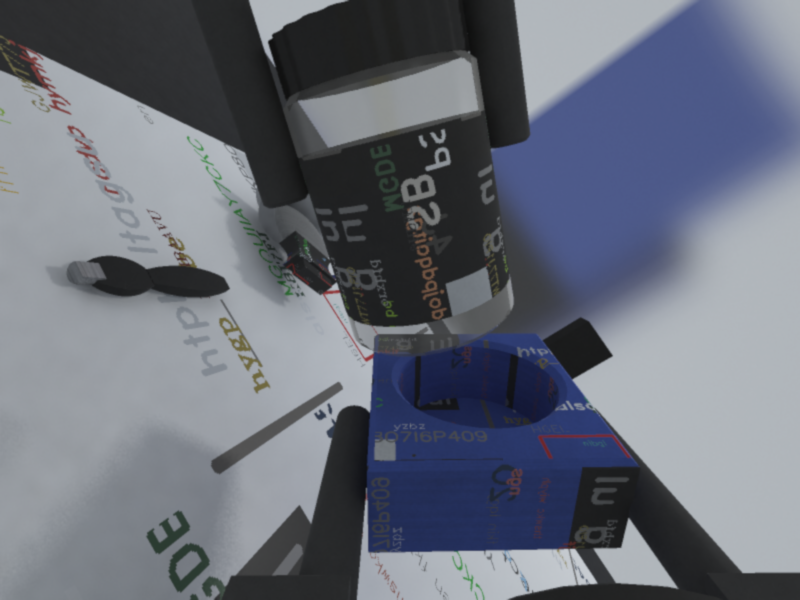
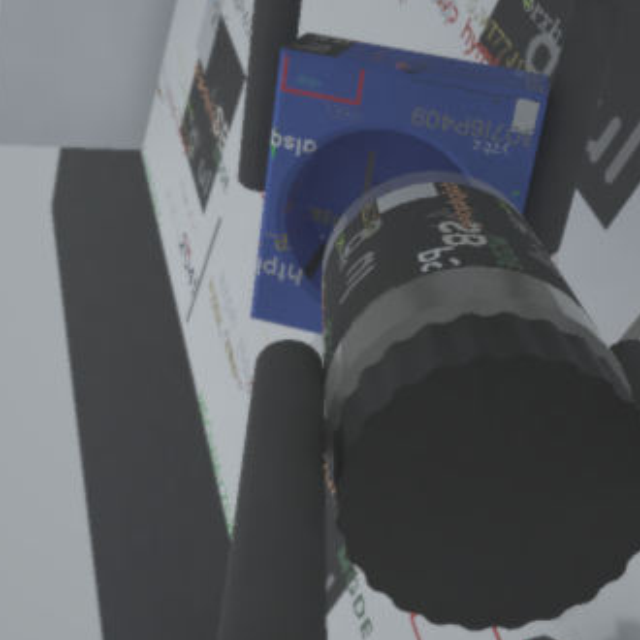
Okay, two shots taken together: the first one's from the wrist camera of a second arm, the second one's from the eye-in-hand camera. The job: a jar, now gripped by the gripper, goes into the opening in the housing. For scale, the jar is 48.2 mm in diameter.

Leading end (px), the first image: (432, 317)
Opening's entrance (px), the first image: (476, 375)
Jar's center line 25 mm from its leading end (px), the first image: (414, 237)
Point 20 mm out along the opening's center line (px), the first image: (481, 317)
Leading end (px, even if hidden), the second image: (429, 270)
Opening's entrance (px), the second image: (379, 229)
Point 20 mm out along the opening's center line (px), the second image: (364, 259)
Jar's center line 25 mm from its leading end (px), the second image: (444, 321)
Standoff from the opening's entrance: 20.8 mm
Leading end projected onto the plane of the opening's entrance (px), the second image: (439, 237)
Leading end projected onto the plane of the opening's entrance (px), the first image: (430, 377)
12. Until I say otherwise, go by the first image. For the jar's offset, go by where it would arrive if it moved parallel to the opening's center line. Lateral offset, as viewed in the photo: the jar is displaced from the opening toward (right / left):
Left
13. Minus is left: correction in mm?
14.7 mm
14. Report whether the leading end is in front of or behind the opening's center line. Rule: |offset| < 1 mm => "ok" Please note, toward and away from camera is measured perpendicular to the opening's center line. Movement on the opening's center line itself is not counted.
In front
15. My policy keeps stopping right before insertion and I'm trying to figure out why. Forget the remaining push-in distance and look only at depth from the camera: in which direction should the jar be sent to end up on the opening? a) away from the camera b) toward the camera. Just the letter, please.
a
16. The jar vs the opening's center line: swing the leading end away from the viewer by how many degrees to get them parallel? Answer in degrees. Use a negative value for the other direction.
-4.2
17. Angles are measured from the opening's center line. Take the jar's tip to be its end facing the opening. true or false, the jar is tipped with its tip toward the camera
false
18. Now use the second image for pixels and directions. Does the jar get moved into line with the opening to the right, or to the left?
left
